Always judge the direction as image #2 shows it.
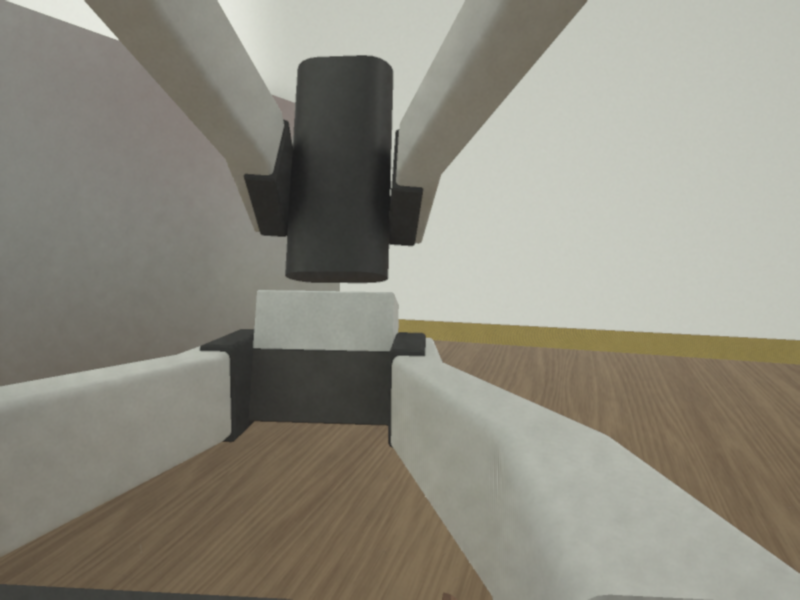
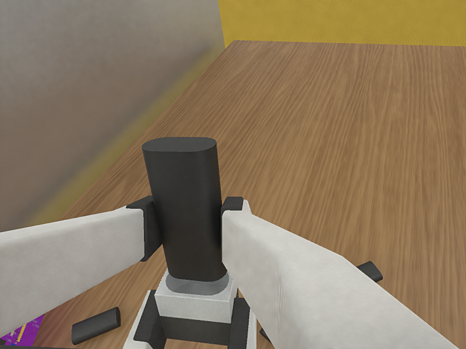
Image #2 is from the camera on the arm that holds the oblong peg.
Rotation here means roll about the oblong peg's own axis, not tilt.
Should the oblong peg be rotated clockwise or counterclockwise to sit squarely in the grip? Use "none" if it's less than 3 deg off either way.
Counterclockwise

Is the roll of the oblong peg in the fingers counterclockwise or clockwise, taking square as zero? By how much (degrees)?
Clockwise, 7.4 deg
